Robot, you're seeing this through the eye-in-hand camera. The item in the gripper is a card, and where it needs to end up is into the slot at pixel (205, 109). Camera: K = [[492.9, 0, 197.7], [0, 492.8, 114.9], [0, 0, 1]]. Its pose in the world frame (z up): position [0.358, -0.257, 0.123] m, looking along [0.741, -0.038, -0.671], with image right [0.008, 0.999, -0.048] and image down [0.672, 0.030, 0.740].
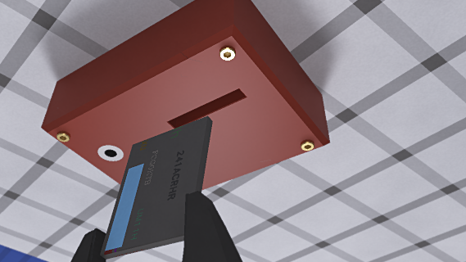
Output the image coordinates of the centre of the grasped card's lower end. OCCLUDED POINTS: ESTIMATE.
(171, 132)
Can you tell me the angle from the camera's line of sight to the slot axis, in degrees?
47°
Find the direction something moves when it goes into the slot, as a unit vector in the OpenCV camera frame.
[0.05, -0.74, 0.67]
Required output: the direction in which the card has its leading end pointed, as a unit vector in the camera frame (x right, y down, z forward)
[0.14, -0.72, 0.68]
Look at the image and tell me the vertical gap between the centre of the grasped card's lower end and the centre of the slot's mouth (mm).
19.9 mm
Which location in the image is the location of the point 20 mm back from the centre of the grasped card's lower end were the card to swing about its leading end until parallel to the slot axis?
(163, 201)
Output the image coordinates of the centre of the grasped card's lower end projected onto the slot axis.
(202, 164)
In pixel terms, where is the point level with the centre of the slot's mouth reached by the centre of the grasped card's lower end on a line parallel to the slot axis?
(177, 78)
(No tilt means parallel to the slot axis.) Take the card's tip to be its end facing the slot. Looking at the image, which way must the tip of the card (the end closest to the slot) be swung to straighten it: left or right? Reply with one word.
left
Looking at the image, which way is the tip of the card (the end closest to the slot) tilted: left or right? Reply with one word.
right
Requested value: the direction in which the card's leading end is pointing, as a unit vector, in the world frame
[0.02, 0.09, -1.00]
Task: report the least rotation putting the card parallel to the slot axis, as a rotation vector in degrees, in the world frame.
[-5, 1, 0]
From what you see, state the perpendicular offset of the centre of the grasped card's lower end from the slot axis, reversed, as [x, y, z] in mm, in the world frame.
[12.6, 8.0, 0.0]
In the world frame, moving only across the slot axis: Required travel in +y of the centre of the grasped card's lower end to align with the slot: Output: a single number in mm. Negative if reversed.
8.0
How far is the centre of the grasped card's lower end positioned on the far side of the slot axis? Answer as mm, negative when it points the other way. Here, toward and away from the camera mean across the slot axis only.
-12.0
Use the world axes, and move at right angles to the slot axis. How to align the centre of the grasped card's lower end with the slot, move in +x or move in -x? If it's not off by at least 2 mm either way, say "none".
+x
